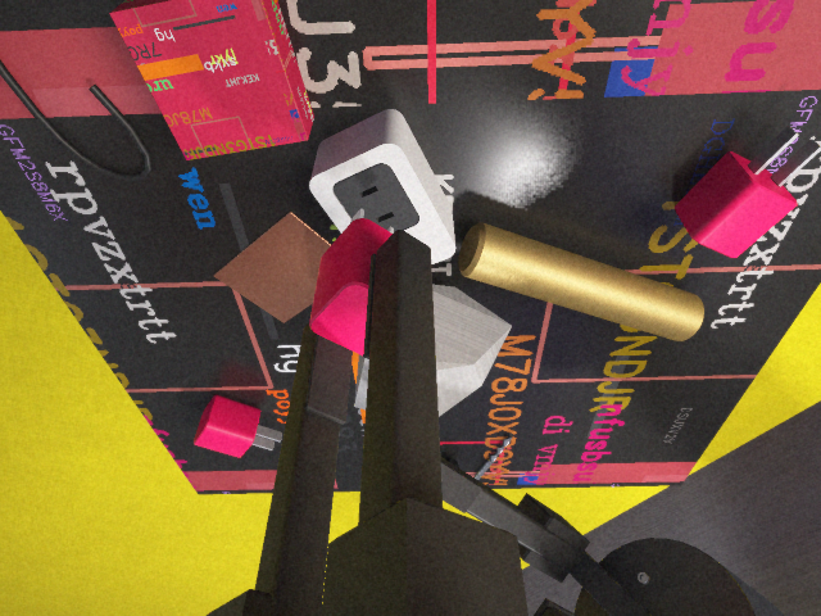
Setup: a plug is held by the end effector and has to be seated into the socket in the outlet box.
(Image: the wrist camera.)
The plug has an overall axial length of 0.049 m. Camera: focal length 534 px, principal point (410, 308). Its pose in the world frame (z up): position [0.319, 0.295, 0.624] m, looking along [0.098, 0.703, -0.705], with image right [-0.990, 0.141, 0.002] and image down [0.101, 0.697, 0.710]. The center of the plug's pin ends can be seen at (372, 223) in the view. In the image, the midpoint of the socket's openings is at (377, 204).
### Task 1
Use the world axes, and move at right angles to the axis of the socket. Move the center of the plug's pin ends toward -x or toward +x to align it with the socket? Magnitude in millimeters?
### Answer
0.5 mm -x
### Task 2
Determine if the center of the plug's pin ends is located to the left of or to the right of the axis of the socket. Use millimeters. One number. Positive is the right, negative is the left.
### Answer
-1.1
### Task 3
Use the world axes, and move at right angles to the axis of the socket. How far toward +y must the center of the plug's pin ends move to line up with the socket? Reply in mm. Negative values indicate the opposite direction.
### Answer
2.4
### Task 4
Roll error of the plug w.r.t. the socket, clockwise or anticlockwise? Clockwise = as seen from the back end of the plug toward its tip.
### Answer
Anticlockwise
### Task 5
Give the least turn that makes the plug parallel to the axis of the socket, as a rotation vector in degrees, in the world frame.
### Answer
[0, 0, 0]
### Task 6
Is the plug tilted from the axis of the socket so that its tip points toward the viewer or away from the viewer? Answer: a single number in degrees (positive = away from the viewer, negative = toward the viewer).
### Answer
0
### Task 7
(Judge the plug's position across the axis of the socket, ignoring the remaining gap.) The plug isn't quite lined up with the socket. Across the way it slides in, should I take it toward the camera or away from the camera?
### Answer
away
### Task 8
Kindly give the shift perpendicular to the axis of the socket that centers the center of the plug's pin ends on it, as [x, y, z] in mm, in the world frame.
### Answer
[-0.5, 2.4, 0.0]
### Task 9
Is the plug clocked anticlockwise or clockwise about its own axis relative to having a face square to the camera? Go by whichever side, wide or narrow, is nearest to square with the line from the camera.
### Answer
Clockwise
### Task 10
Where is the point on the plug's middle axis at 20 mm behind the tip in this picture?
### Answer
(369, 260)
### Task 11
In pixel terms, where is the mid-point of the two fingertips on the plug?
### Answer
(362, 291)
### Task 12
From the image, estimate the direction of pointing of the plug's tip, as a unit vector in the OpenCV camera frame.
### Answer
[0.00, -0.72, 0.70]
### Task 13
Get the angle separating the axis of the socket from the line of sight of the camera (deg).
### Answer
34
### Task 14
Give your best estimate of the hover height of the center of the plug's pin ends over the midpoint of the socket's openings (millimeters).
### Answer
15.0
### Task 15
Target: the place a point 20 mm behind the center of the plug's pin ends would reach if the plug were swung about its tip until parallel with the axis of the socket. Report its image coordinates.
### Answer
(369, 260)
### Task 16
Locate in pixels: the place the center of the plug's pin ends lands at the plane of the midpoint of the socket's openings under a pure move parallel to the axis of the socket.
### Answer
(374, 199)
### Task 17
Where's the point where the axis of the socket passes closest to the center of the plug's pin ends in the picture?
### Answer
(375, 228)
